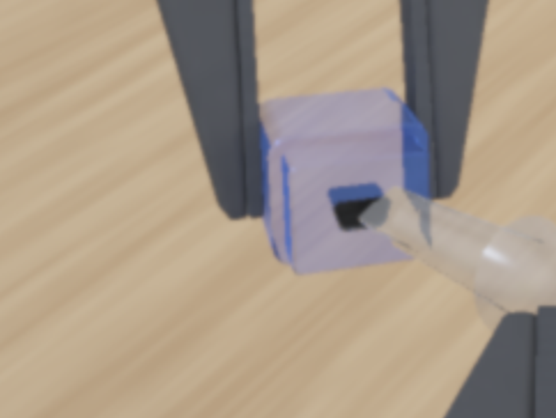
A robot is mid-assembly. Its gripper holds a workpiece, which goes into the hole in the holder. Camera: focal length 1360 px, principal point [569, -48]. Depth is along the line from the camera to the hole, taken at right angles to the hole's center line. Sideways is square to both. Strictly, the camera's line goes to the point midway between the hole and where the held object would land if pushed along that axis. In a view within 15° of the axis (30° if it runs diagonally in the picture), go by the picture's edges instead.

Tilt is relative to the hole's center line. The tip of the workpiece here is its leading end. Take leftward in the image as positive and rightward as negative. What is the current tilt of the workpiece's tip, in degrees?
21°
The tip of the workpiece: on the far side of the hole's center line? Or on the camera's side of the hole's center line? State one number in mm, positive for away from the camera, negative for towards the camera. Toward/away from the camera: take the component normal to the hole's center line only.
-4.5
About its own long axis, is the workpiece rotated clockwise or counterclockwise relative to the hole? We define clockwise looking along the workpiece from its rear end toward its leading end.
counterclockwise
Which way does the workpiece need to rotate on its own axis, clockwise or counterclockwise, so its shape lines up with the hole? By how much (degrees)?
29° clockwise
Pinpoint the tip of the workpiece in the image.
[381, 209]
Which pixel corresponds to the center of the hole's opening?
[362, 214]
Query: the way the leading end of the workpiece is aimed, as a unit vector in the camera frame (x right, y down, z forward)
[-0.67, -0.13, 0.73]
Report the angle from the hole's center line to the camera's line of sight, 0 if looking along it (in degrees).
23
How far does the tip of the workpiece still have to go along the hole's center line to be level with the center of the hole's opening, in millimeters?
12.0 mm
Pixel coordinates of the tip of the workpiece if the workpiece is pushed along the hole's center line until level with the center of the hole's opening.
[360, 173]
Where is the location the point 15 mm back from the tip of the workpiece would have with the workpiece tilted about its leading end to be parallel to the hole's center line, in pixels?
[411, 262]
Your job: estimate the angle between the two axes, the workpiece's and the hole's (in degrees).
23
